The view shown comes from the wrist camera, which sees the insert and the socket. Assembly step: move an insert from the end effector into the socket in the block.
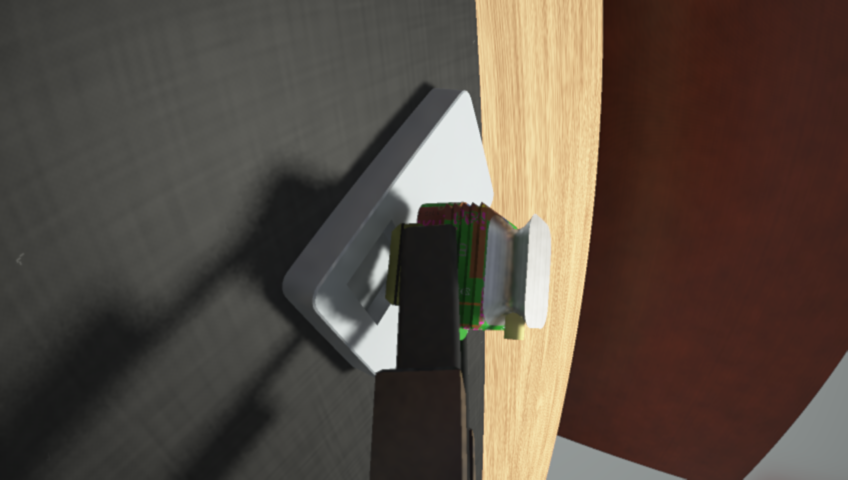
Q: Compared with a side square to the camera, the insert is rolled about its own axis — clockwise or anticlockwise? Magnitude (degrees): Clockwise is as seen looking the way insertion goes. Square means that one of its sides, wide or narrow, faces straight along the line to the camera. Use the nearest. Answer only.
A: 7° clockwise
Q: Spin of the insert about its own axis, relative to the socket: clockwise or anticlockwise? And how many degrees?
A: 28° anticlockwise
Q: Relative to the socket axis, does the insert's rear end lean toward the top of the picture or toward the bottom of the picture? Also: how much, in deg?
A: 14° up
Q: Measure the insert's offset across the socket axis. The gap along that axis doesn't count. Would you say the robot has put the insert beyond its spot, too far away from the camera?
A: Yes
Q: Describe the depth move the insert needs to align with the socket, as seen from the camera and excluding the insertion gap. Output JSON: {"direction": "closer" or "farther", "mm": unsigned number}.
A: {"direction": "closer", "mm": 1.4}
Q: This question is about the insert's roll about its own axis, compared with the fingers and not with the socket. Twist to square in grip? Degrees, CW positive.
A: +27°
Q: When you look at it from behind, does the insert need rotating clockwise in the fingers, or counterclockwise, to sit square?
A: clockwise
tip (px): (405, 269)
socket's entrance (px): (384, 274)
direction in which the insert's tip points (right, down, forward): [-0.88, 0.00, 0.48]
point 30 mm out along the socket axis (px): (479, 307)
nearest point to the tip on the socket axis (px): (398, 279)
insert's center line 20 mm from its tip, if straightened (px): (468, 289)
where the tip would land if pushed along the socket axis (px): (390, 264)
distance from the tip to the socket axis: 3.7 mm
